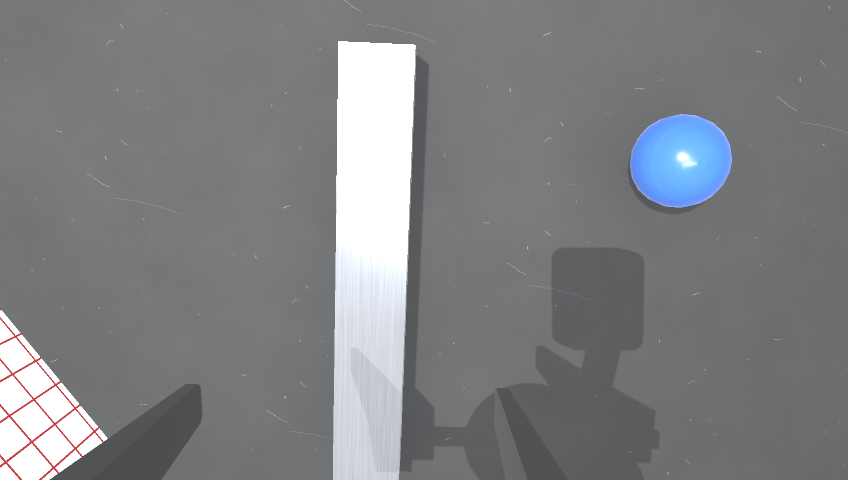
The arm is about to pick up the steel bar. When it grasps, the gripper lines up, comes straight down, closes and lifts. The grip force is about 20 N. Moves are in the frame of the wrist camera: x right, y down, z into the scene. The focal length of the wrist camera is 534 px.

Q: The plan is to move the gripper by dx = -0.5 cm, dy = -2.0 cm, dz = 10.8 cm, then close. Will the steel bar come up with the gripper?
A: No.
